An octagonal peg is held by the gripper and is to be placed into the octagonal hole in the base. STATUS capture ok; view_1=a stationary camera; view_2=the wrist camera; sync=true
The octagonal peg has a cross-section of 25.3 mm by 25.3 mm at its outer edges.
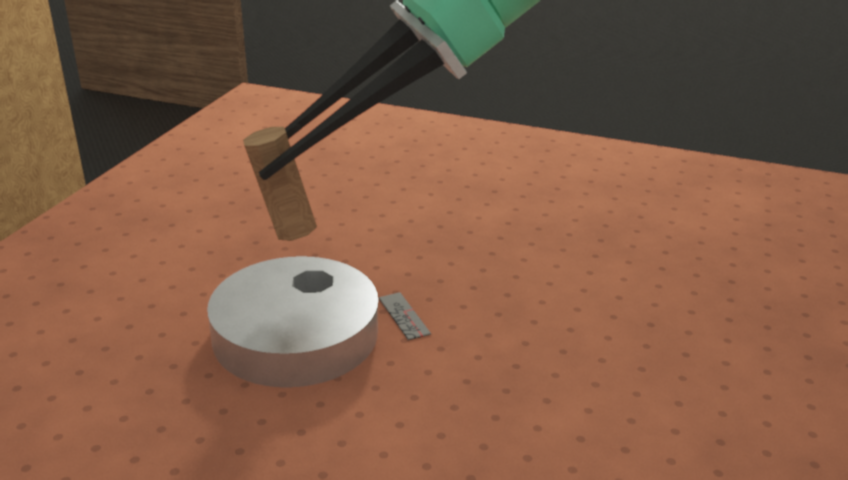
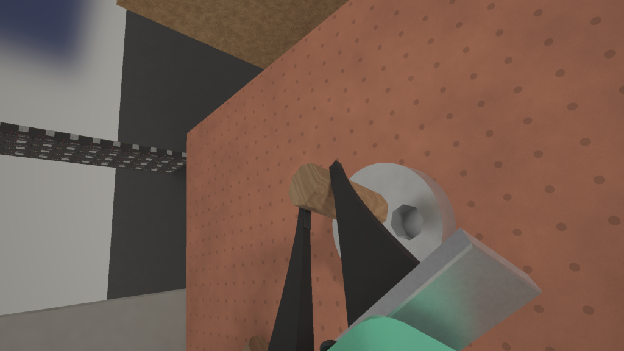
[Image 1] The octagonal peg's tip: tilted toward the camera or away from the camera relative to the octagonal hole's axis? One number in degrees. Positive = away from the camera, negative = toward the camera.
-3
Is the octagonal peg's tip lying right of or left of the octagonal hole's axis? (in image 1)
Left
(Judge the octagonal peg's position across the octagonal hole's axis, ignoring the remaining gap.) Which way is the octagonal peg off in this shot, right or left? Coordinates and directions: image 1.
It's off to the left.
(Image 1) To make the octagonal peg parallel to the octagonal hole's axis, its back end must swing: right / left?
Right
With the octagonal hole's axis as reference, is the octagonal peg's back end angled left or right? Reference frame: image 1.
Left
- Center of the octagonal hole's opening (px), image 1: (313, 281)
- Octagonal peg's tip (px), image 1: (296, 229)
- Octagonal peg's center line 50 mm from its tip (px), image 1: (272, 158)
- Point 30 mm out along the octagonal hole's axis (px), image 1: (310, 241)
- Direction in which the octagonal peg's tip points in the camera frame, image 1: [0.22, 0.85, 0.48]
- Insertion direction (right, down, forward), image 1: [-0.02, 0.86, 0.51]
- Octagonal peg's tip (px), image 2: (372, 212)
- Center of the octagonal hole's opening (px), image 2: (406, 222)
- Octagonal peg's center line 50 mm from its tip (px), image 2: (321, 191)
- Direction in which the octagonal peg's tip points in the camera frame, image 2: [0.75, 0.32, 0.57]
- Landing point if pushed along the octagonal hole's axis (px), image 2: (400, 213)
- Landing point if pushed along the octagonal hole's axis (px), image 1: (300, 281)
